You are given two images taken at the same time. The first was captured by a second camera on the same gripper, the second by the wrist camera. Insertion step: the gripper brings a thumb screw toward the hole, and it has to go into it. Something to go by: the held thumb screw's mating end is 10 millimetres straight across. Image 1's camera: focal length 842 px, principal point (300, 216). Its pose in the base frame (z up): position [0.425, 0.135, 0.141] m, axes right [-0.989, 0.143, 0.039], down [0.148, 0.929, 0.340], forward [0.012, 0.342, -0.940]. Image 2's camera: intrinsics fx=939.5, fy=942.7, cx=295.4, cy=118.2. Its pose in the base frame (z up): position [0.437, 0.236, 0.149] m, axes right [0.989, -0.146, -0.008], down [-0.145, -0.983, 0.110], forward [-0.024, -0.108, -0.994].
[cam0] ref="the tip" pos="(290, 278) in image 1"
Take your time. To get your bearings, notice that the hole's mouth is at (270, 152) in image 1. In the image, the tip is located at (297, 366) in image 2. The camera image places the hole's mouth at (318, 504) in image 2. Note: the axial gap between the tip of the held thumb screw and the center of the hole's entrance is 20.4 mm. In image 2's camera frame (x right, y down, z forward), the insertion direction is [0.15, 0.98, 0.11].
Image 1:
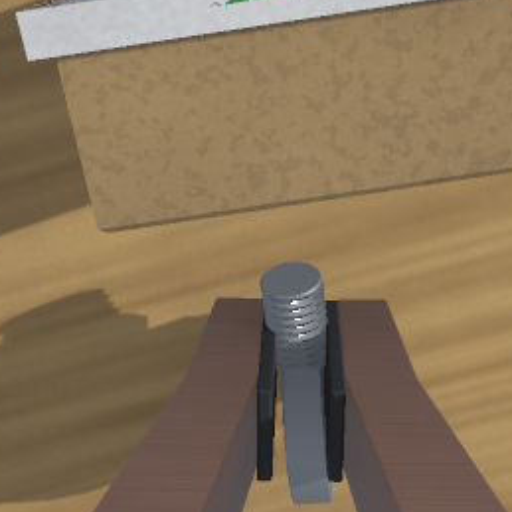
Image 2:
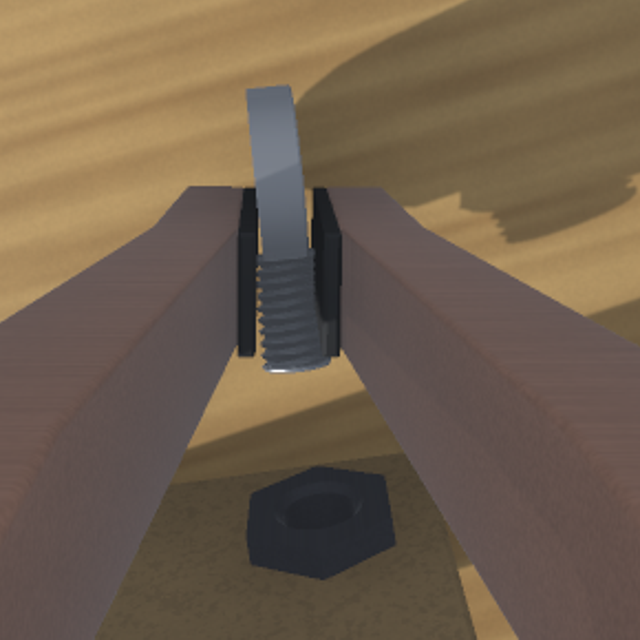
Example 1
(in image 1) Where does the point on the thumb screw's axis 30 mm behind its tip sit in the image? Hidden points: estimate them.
(309, 420)
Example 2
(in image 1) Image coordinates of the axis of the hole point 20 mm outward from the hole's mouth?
(290, 276)
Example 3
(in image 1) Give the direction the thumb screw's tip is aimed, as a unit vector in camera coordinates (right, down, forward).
[-0.10, -0.85, -0.51]
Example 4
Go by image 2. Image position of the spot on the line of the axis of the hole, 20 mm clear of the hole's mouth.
(297, 368)
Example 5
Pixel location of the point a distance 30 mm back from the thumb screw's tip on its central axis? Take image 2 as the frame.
(274, 150)
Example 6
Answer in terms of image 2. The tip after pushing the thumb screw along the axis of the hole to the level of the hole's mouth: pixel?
(318, 504)
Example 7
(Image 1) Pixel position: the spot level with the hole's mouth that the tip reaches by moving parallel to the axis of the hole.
(270, 152)
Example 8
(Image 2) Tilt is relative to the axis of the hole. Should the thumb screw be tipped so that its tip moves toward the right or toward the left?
Its tip should move toward the right.
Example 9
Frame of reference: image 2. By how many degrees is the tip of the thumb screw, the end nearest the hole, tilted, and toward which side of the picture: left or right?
3° to the left
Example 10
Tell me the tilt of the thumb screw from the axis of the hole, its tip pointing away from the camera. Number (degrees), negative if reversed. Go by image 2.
-11
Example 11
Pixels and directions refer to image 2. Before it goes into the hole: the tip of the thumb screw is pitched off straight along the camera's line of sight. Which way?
Toward the lens
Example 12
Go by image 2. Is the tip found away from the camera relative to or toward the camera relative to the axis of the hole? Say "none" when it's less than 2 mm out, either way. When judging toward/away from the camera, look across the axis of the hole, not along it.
none
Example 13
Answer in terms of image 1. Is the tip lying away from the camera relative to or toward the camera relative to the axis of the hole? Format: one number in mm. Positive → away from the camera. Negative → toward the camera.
0.0
